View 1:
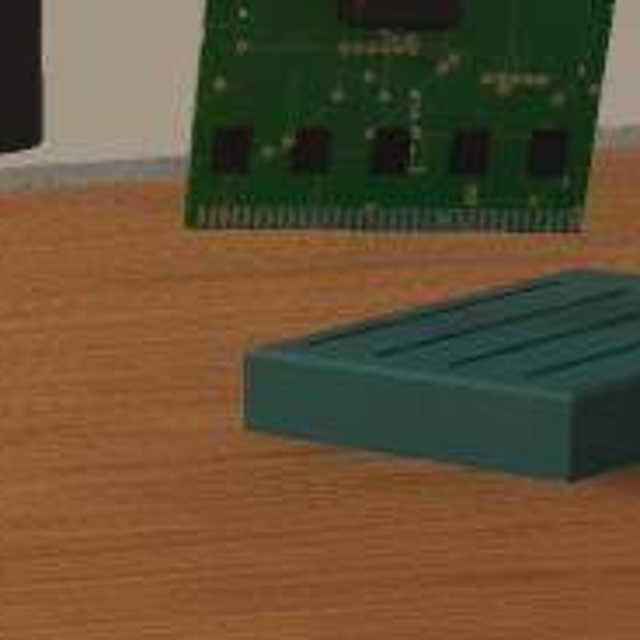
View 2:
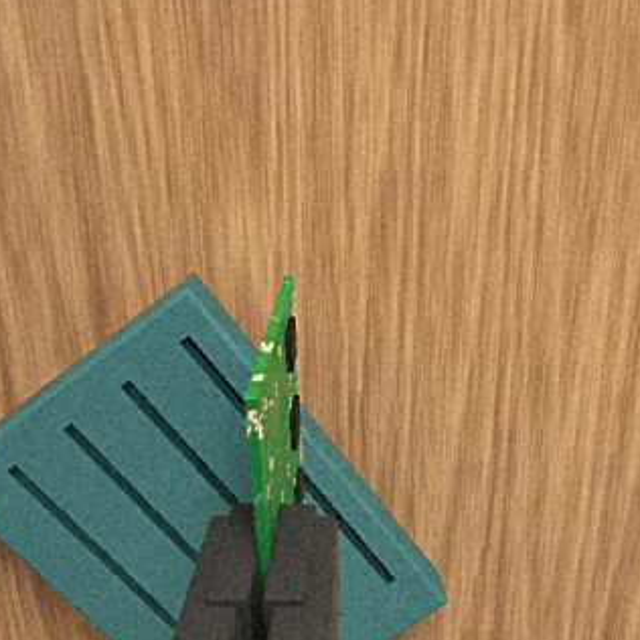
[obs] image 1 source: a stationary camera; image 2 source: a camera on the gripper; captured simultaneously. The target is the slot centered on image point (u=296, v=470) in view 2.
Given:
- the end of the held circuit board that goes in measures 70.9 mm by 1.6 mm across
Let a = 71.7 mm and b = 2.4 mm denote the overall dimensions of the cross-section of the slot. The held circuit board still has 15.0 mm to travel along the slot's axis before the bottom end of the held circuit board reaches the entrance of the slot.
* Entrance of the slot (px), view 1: [436, 312]
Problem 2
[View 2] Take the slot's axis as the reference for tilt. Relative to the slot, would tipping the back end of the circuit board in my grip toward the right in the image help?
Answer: Yes
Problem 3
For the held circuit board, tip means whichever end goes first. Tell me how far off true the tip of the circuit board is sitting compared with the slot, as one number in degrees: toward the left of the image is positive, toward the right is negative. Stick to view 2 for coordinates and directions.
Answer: -6°
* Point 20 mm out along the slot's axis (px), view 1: [439, 197]
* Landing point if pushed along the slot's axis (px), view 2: [297, 427]
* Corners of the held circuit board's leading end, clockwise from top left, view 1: [189, 226], [569, 230], [572, 233], [191, 228]
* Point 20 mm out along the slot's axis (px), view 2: [297, 515]
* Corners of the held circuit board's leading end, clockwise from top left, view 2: [284, 283], [293, 283], [310, 597], [302, 597]
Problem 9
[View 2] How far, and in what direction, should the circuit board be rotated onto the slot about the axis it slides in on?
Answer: 35 degrees counterclockwise
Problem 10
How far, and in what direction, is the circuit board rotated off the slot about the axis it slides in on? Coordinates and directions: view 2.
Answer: 35 degrees clockwise
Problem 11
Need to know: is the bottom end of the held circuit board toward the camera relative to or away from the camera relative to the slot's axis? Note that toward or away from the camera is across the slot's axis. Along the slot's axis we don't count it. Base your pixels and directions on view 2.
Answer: Toward
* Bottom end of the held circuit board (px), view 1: [381, 229]
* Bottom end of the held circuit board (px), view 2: [298, 457]
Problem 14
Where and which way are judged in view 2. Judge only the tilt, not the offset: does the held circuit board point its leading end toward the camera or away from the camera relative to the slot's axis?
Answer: Toward
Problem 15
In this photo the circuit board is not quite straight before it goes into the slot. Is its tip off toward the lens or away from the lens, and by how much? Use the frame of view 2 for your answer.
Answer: Toward the lens, 5°
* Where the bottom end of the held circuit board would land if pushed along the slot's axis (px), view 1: [380, 315]
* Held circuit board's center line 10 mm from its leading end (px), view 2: [294, 484]
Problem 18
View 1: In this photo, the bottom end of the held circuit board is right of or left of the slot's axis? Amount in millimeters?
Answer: 10 mm left
